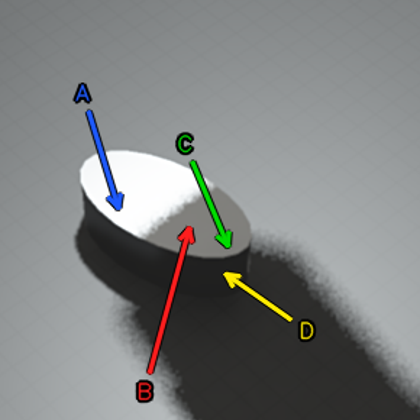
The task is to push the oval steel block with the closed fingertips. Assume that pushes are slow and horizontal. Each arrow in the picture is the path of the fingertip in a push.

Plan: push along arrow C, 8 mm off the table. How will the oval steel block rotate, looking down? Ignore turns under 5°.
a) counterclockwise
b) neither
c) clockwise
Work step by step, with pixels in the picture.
The push goes from (192, 162) to (227, 245).
In the picture, it goes mostly down.
The center of mass is at (164, 224). Projected to the push's height, it's at (164, 232).
The push's line passes right of the center of mass.
Pushing down, right of the center of mass, turns it clockwise.
Answer: c
